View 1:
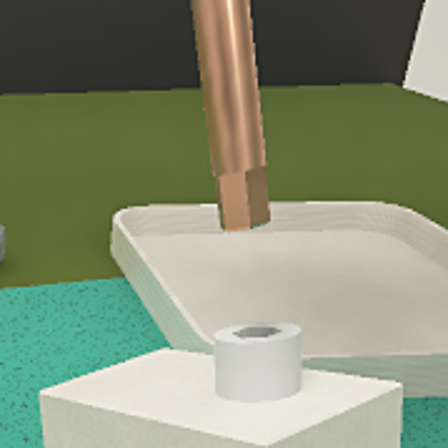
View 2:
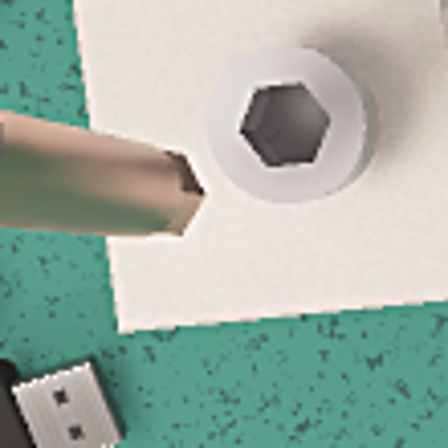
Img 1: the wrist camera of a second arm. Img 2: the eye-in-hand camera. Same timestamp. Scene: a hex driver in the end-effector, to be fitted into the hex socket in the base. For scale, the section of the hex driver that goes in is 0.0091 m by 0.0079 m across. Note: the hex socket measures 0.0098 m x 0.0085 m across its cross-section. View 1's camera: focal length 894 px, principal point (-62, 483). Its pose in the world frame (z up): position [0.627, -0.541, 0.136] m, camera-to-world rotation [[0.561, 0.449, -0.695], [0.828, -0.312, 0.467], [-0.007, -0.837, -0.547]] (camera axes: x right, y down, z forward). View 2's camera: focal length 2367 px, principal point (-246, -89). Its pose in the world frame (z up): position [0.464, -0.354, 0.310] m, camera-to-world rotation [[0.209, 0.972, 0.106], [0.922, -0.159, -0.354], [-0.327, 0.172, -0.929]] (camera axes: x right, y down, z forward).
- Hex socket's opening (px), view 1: (256, 332)
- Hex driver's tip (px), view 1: (245, 227)
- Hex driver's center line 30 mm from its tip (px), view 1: (225, 49)
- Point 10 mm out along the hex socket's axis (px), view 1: (256, 282)
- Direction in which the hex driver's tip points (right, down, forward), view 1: [0.22, 0.92, 0.31]
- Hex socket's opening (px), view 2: (284, 124)
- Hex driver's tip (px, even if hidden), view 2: (161, 194)
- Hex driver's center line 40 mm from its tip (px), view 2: (37, 174)
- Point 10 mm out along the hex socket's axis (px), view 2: (269, 125)
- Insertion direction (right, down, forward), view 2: [0.37, 0.07, 0.93]
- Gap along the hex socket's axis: 0.0221 m
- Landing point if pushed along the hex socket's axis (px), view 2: (205, 186)
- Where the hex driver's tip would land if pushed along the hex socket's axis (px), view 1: (248, 346)

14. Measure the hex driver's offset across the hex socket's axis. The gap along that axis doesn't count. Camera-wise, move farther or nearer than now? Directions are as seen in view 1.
Farther

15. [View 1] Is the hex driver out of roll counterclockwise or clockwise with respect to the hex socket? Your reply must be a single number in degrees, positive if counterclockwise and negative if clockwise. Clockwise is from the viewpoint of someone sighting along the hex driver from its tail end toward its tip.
-9.1

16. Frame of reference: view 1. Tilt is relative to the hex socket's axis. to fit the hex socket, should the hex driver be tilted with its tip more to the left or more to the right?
left

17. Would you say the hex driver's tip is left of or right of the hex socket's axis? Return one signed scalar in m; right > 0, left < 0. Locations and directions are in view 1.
-0.0017

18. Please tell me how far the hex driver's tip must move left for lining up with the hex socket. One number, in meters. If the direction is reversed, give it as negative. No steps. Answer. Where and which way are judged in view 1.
-0.0017

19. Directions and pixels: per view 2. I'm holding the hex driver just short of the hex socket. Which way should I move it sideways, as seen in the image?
Right.

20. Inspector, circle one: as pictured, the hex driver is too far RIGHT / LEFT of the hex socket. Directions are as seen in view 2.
Left

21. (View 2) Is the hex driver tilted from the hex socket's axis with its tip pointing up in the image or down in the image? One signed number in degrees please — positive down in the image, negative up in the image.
4.4

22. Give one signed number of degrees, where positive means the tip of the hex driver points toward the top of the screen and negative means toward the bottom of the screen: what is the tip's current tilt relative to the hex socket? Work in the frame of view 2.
-4.4
